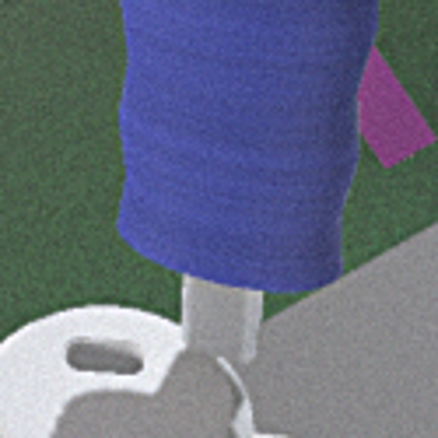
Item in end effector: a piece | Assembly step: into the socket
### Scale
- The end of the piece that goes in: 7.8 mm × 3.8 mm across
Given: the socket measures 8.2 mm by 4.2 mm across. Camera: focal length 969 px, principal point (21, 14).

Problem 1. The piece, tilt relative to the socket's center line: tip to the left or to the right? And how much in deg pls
right, 2 degrees
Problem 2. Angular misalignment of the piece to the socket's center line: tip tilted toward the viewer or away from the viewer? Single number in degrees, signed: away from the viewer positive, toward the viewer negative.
3
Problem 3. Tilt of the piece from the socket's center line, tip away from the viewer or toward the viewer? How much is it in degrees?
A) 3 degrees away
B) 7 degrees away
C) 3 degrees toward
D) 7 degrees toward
A
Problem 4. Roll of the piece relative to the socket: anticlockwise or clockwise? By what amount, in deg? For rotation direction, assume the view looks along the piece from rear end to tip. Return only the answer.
clockwise, 17 degrees
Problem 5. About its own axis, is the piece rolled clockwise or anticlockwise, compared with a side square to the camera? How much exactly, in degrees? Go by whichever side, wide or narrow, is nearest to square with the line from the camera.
clockwise, 10 degrees
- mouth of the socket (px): (104, 355)
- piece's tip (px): (218, 343)
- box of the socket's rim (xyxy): [65, 339, 144, 372]
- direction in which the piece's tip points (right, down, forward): [0.03, 0.89, 0.45]
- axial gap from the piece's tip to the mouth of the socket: 2 mm
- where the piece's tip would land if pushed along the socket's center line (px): (216, 356)
